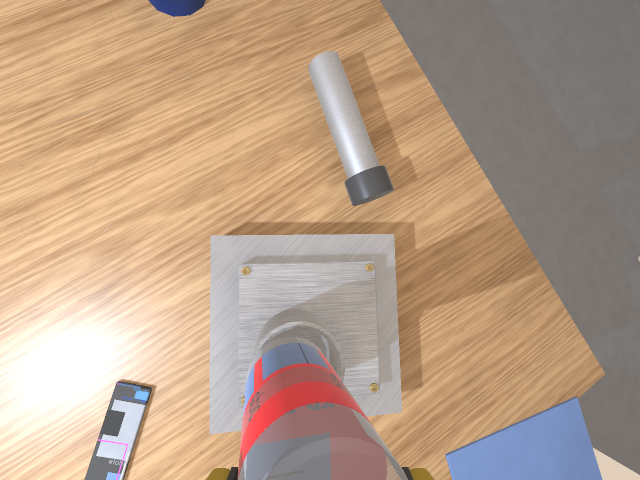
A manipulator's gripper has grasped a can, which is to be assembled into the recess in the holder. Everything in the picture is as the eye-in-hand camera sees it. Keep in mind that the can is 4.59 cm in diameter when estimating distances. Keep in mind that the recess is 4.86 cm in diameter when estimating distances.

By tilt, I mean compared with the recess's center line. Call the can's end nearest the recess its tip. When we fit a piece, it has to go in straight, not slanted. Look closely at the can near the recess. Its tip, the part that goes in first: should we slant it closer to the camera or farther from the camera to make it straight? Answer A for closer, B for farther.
B
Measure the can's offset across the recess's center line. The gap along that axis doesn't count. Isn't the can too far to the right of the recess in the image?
No
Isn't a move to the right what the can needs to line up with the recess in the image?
Yes
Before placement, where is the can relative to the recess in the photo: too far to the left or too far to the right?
It's too far to the left.
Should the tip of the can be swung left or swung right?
It should be swung right.
